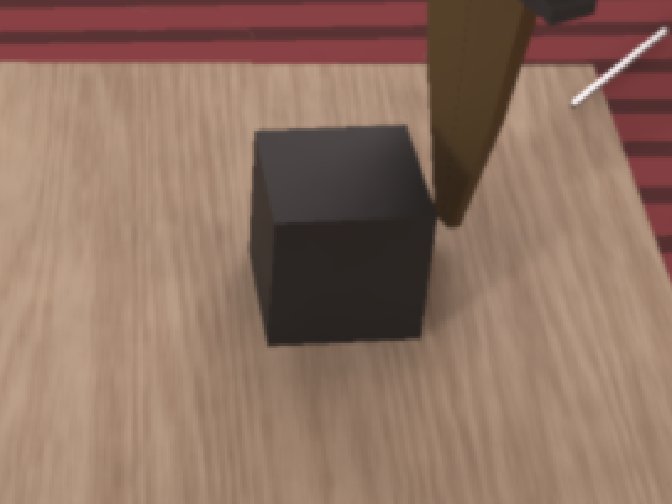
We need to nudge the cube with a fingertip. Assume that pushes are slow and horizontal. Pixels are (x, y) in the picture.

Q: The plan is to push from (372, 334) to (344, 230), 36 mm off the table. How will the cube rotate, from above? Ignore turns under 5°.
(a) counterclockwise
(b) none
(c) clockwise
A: b
